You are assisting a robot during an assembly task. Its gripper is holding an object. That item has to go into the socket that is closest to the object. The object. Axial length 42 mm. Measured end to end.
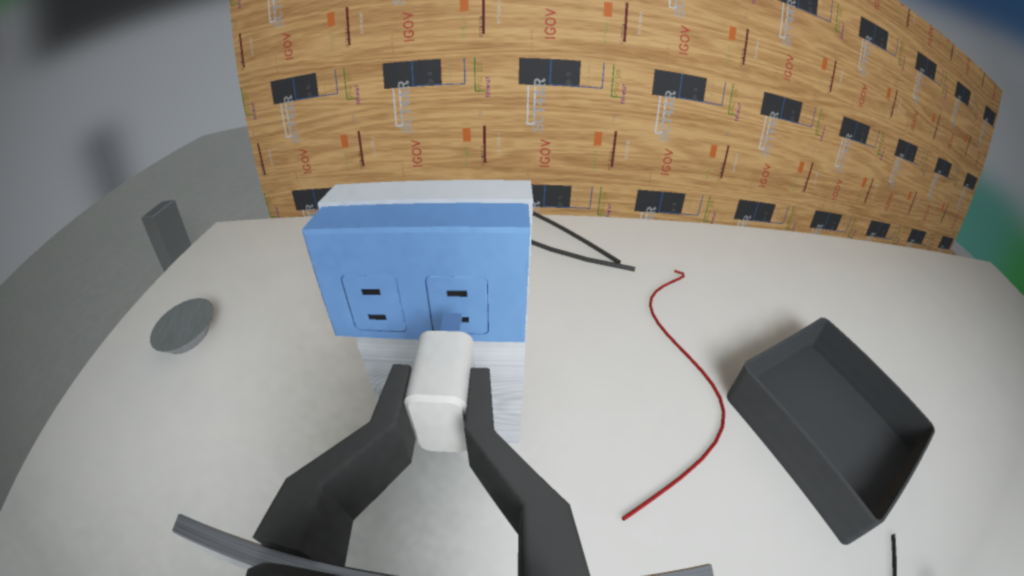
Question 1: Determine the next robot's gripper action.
It's lined up and straight, so guide it straight in.
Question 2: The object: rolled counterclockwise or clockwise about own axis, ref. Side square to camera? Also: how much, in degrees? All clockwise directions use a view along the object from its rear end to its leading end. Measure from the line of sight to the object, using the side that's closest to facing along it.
Counterclockwise, 11°
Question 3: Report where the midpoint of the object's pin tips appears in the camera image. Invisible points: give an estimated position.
(454, 327)
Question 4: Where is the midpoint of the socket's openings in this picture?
(458, 306)
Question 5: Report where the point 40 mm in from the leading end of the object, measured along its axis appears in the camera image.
(440, 422)
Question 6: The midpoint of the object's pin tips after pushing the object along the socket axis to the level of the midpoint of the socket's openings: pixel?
(457, 307)
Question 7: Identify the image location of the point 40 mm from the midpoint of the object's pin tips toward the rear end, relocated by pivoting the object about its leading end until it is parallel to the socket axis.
(439, 422)
